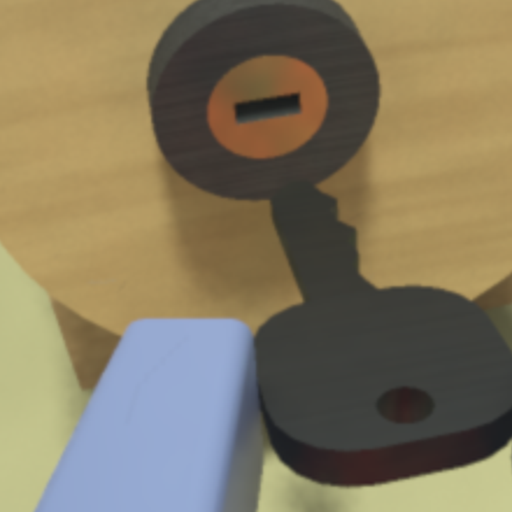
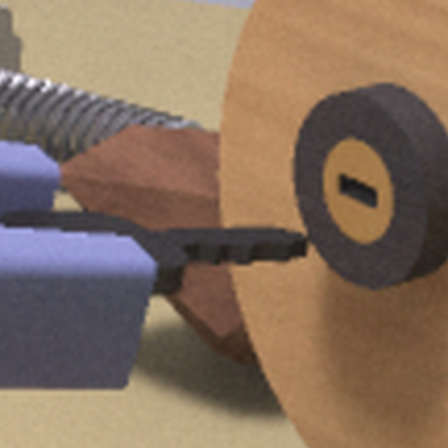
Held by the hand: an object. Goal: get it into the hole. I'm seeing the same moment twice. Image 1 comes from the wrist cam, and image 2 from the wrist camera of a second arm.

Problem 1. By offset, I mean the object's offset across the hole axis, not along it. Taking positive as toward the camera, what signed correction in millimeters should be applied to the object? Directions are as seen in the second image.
+1.1 mm

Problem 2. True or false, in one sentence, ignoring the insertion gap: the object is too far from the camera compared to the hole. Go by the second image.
True, it is too far from the camera.

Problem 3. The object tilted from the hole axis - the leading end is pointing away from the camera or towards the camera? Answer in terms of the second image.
away

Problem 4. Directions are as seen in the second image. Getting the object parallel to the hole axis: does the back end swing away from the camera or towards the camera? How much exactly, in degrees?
away, 6 deg

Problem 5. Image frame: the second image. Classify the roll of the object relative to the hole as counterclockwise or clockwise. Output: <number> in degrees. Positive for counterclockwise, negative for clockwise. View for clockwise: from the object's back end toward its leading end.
-2
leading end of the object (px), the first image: (298, 191)
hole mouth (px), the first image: (267, 108)
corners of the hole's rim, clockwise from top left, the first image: (233, 103), (299, 91), (301, 113), (236, 124)
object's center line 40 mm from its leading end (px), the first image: (417, 448)
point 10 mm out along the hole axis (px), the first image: (285, 161)
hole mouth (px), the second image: (357, 190)
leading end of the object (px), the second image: (303, 244)
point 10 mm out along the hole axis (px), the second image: (294, 207)
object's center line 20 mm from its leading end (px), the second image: (173, 249)
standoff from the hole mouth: 9.3 mm
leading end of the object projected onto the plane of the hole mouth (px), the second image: (361, 228)
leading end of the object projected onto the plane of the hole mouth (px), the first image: (281, 141)
